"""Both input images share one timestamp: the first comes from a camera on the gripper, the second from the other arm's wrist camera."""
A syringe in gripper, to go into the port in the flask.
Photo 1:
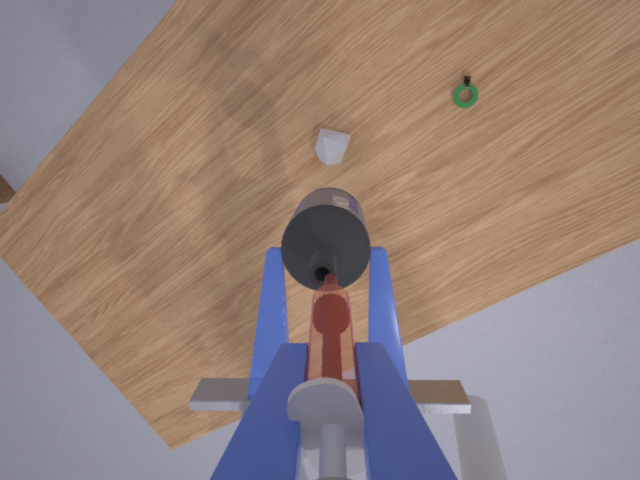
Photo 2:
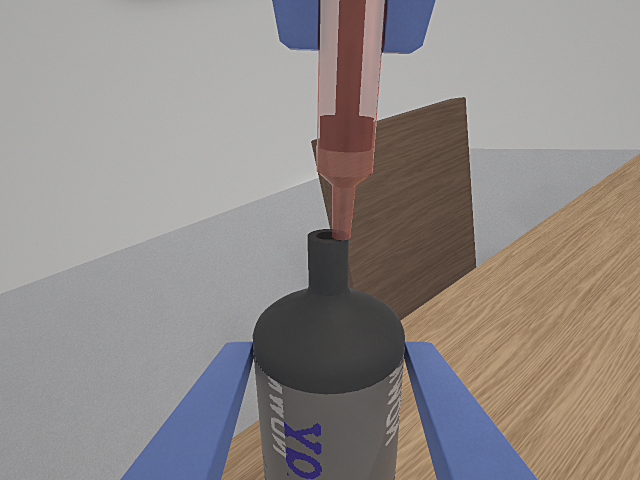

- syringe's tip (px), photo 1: x=330, y=278
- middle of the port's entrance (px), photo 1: x=322, y=273
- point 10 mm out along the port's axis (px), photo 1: x=320, y=286
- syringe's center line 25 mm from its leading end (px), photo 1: x=331, y=319
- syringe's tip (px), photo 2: x=341, y=236
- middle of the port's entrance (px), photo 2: x=328, y=235
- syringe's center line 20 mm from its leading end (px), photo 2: x=345, y=146
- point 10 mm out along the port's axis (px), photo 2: x=327, y=192
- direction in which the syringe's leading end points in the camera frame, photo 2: [-0.03, 0.93, 0.38]
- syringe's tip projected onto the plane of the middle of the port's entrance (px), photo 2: x=341, y=237
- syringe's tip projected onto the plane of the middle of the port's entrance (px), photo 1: x=330, y=278

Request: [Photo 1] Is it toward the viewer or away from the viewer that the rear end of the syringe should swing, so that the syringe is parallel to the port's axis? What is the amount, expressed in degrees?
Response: toward, 3.1 degrees

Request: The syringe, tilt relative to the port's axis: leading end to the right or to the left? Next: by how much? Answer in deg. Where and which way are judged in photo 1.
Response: left, 2.5 degrees

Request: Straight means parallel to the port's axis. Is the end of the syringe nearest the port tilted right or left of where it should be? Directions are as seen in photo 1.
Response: left

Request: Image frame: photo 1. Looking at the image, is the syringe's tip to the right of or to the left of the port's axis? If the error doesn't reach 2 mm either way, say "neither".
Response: right

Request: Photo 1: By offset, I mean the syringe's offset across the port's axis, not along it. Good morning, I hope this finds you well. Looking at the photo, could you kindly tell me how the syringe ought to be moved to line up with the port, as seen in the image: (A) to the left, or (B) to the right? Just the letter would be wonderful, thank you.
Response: A

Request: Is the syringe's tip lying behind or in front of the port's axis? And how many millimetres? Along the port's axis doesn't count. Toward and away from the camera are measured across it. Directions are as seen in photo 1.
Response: behind, 1.3 mm

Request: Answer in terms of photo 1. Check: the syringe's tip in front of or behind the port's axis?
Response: behind
